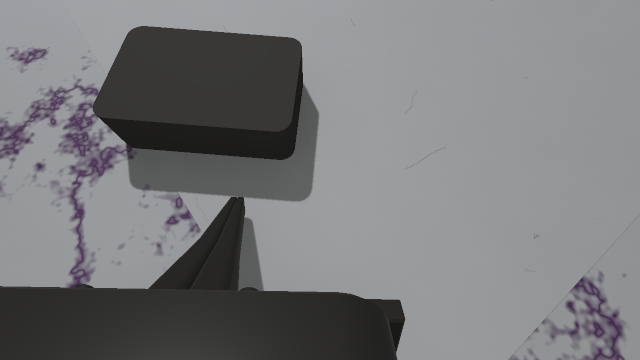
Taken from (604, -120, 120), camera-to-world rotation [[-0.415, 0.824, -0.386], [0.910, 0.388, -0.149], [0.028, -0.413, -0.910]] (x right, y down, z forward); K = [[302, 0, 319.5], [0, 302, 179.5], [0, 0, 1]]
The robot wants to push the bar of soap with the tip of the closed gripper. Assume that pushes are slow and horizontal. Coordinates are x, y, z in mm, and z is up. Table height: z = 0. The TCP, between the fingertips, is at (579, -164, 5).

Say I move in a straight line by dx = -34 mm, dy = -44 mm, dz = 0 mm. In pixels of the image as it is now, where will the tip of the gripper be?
(193, 103)

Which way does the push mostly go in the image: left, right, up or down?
up

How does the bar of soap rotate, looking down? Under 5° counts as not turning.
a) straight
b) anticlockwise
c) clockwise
c
